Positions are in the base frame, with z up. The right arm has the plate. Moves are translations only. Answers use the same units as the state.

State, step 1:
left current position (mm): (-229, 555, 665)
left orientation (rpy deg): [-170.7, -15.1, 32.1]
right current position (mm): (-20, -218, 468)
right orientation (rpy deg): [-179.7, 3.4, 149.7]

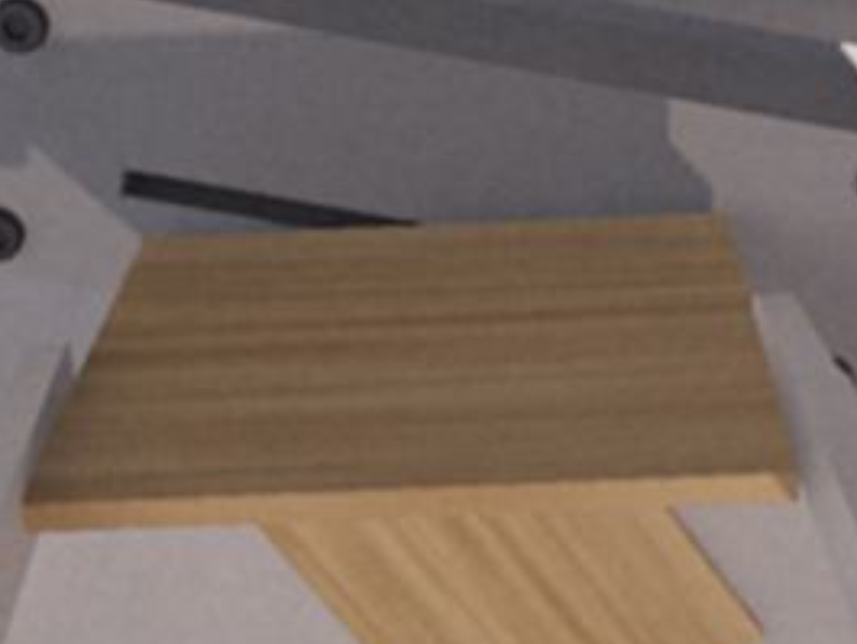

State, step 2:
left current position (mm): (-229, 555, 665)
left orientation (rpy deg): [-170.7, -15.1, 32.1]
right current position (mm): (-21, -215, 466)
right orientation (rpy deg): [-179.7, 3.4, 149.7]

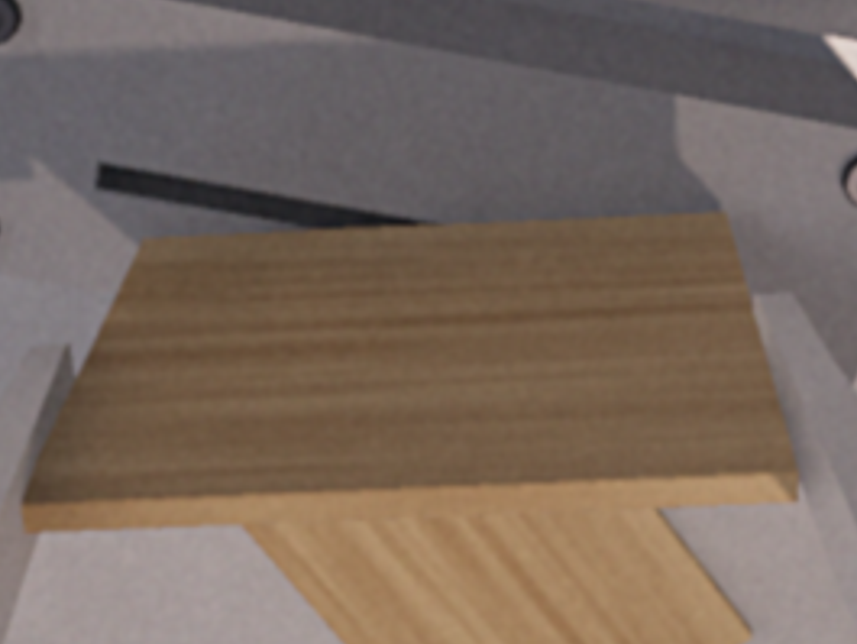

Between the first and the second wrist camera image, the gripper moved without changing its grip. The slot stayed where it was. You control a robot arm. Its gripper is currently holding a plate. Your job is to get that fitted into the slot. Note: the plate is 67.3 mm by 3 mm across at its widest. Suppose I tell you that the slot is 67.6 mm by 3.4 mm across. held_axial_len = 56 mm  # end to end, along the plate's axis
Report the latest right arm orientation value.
[-179.7, 3.4, 149.7]
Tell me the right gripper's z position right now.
466 mm
